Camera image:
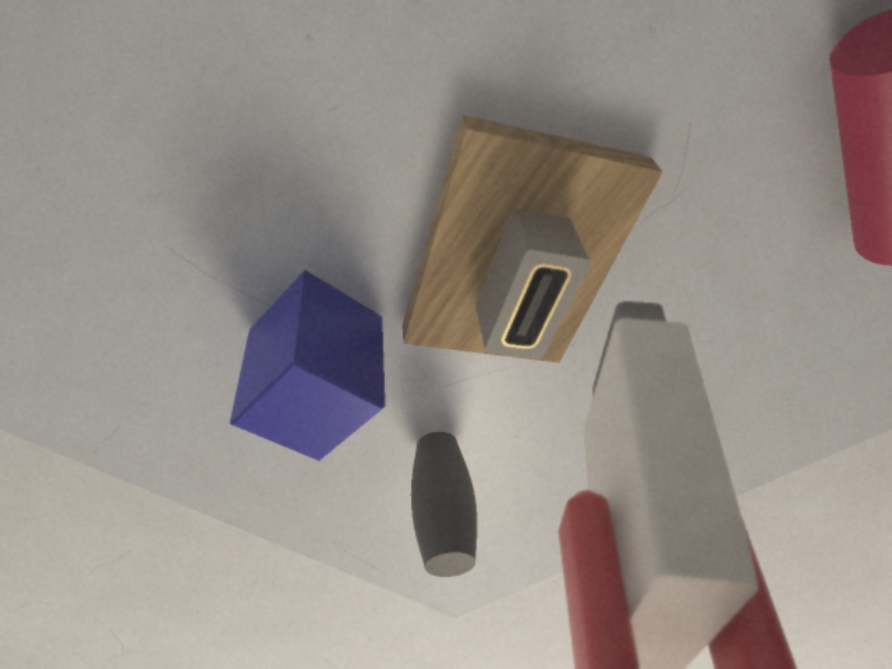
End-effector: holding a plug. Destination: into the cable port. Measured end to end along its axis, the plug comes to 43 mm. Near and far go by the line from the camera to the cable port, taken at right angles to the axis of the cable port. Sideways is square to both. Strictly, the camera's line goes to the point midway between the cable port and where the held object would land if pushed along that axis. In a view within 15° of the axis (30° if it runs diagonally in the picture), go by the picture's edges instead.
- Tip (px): (624, 351)
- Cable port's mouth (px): (534, 308)
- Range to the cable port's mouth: 13.2 cm
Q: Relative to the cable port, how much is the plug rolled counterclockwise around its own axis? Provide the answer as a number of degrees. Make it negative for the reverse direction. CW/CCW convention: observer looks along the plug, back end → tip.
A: +14
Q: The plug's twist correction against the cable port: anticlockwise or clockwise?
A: The twist correction is clockwise.
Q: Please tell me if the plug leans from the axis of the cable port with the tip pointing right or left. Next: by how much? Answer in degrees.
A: Right, 11 degrees
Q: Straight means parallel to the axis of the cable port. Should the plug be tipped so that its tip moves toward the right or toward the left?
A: Its tip should move toward the left.
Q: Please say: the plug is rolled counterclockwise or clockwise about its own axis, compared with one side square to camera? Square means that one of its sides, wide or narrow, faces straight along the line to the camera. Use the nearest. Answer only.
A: Clockwise
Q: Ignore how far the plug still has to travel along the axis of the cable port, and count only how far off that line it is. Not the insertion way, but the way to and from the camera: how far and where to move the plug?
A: 12.9 mm farther from the camera
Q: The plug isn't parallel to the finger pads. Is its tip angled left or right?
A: Right
